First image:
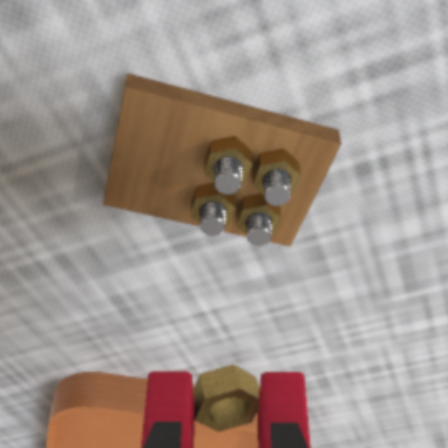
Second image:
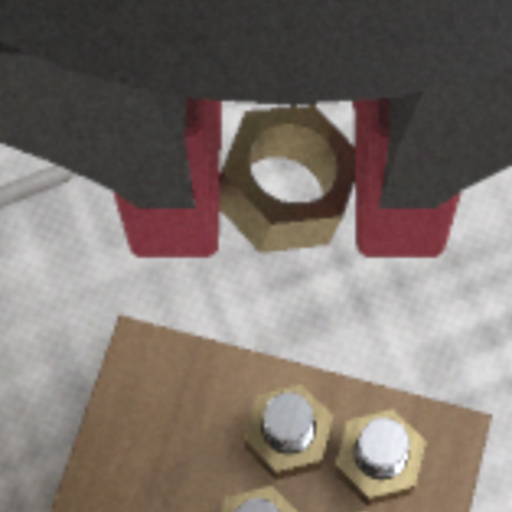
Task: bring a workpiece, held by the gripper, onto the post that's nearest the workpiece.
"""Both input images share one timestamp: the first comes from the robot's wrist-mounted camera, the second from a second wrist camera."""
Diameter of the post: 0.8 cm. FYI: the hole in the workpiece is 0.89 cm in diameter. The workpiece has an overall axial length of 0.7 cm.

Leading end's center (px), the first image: (223, 385)
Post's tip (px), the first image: (227, 183)
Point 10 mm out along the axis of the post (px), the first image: (227, 206)
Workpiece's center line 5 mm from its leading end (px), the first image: (227, 404)
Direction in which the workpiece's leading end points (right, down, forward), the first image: [-0.20, -0.72, 0.67]
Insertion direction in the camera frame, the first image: [0.00, -0.77, 0.64]
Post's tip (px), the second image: (288, 415)
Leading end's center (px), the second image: (280, 195)
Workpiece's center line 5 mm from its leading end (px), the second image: (290, 171)
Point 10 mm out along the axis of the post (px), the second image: (288, 397)
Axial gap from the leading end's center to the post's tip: 73.4 mm
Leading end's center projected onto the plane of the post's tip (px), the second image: (283, 393)
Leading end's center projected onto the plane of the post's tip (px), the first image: (225, 173)

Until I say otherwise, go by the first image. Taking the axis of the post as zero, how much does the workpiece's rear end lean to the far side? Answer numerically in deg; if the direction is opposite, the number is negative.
-3

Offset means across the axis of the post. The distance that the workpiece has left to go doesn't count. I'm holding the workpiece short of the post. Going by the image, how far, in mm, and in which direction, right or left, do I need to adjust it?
0.8 mm, right

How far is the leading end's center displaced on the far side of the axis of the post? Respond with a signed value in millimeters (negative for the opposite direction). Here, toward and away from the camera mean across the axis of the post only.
-3.6

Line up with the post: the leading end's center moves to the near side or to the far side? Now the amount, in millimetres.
Far side, 3.6 mm

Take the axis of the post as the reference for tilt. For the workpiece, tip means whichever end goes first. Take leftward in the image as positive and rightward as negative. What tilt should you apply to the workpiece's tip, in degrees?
-11°

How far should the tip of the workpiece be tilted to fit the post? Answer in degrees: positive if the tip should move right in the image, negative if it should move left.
+11°
